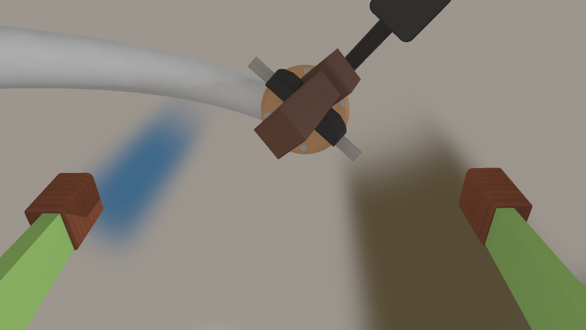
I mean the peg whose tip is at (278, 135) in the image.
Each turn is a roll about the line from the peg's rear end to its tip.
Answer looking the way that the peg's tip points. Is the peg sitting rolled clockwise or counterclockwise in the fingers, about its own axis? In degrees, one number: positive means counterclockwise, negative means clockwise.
11
